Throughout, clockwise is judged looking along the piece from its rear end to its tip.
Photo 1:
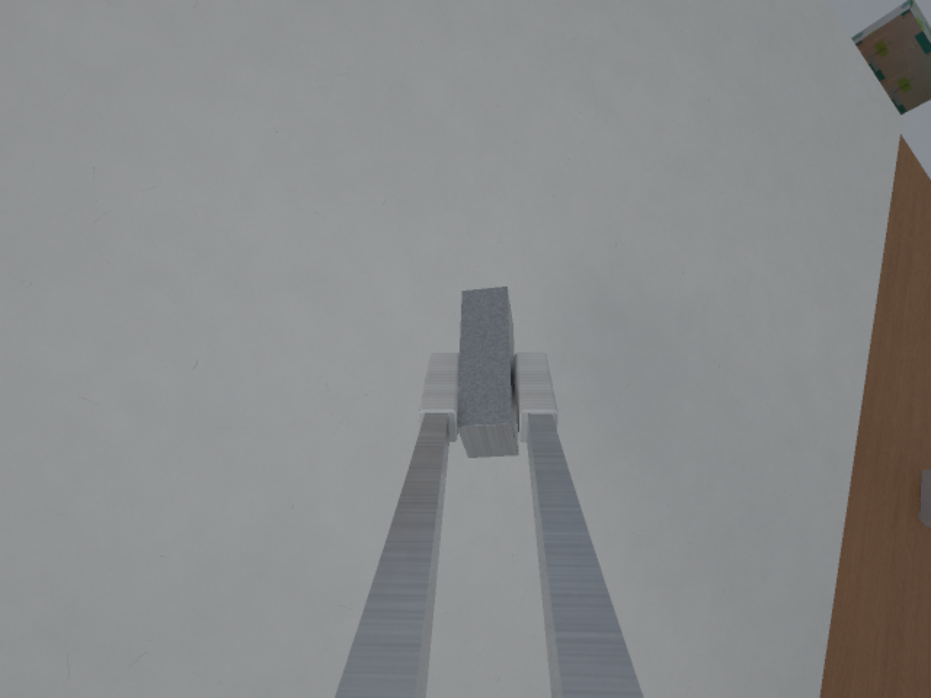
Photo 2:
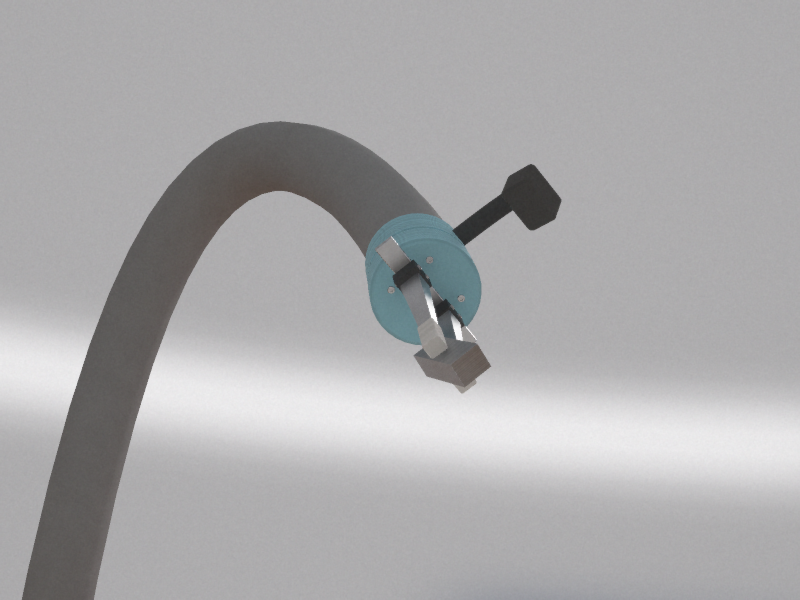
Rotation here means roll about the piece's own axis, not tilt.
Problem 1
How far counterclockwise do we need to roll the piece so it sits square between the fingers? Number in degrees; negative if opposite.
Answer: -7.8
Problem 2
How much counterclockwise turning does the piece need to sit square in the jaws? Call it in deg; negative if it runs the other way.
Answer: -7.8
